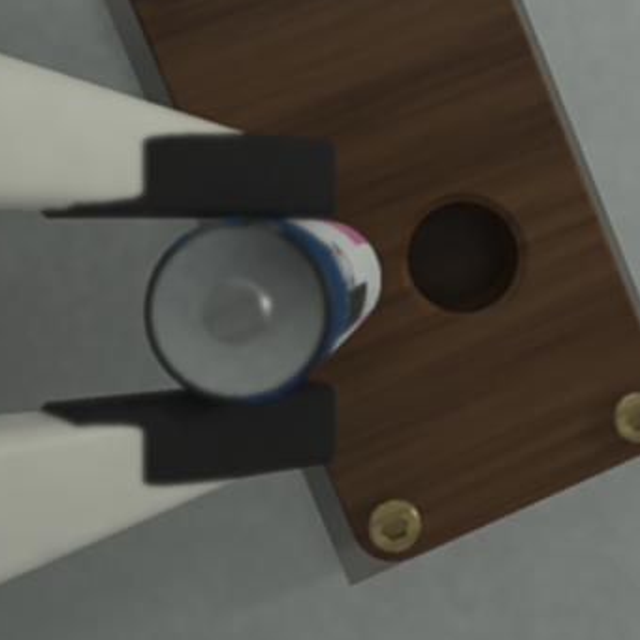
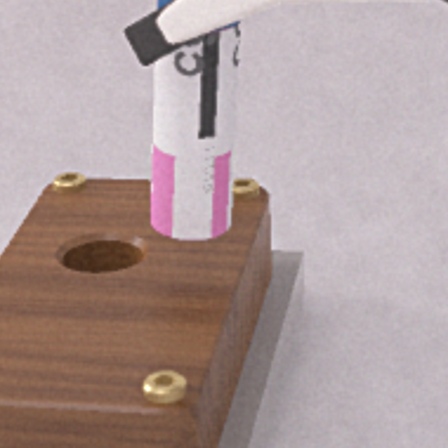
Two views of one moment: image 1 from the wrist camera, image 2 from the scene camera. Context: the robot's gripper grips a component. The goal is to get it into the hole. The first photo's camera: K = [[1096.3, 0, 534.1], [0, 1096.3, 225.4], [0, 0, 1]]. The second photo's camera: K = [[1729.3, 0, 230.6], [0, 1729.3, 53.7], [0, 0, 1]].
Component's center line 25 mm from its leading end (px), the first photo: [289, 291]
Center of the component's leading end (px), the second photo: [190, 222]
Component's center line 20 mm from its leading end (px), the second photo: [194, 120]
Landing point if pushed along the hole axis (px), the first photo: [323, 276]
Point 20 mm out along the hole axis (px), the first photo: [481, 262]

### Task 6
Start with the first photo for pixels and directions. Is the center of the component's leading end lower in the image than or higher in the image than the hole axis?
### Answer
Lower

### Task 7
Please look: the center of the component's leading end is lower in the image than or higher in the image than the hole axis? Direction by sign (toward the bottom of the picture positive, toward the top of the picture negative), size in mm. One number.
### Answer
2.3
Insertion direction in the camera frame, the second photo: [0.04, 0.94, 0.33]

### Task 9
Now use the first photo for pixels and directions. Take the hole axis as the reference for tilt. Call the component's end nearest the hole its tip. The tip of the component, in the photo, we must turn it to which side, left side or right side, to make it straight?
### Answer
left

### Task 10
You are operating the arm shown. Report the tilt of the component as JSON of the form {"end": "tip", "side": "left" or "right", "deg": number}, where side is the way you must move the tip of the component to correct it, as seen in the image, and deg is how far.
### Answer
{"end": "tip", "side": "left", "deg": 5.4}
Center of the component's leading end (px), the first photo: [321, 279]
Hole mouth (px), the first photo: [464, 257]

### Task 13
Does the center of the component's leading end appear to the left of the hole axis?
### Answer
Yes

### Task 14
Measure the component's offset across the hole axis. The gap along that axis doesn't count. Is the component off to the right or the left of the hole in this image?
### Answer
The left
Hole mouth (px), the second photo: [102, 251]
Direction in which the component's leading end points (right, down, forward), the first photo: [-0.07, 0.00, 1.00]
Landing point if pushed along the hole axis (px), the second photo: [192, 267]
